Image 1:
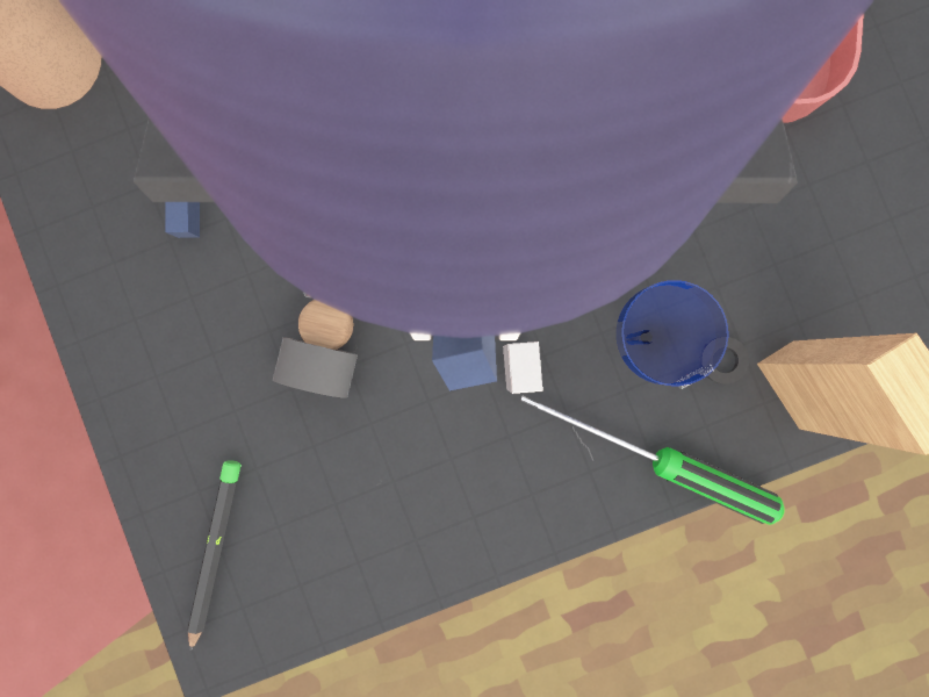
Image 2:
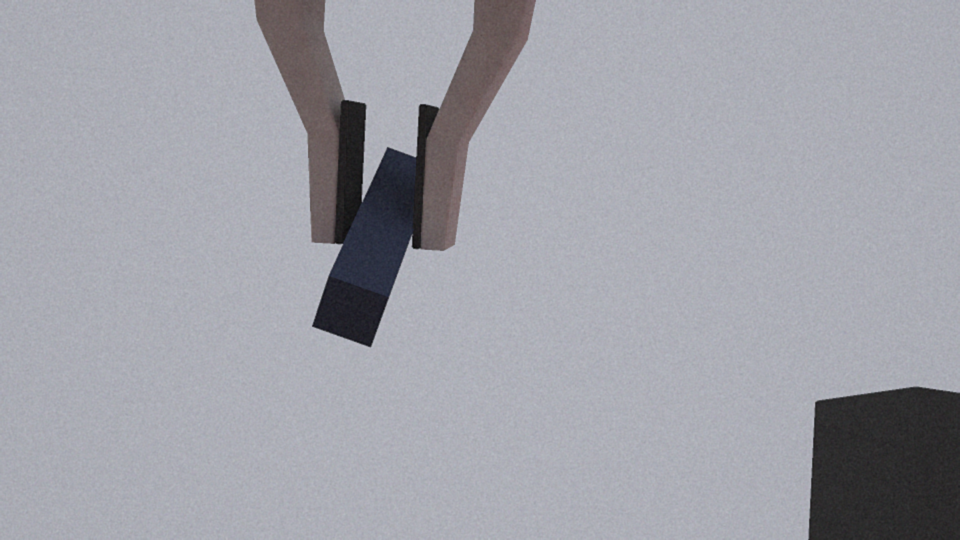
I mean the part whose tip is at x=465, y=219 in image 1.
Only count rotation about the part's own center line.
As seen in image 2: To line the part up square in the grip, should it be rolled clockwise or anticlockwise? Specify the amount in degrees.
anticlockwise, 18.4°

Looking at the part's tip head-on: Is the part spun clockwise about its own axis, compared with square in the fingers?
yes

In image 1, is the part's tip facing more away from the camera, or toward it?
away
